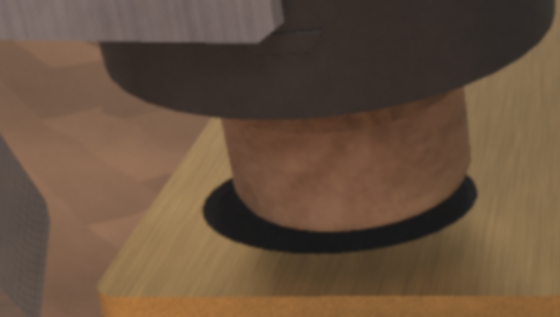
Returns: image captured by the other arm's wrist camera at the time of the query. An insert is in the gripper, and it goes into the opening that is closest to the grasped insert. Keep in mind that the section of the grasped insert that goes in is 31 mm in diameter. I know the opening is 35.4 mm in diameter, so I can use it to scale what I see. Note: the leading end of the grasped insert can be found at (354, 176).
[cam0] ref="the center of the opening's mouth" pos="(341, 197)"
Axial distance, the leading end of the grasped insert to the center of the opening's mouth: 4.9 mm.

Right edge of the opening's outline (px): (470, 188)
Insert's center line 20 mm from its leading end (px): (332, 29)
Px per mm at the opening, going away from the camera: 2.7
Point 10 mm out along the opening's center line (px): (334, 126)
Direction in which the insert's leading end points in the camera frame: [0.07, 0.80, 0.59]
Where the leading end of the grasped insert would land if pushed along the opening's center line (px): (357, 211)
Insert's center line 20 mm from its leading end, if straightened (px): (341, 23)
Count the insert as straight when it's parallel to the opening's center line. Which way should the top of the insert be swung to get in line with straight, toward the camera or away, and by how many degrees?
Away from the camera, 5.1°
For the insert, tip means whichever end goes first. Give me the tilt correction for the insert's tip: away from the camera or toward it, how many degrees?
Toward the camera, 5.1°
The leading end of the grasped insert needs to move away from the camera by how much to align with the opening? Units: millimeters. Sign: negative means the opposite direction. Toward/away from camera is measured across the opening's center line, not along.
+5.2
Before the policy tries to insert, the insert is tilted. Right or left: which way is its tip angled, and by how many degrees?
Right, 3.3 degrees
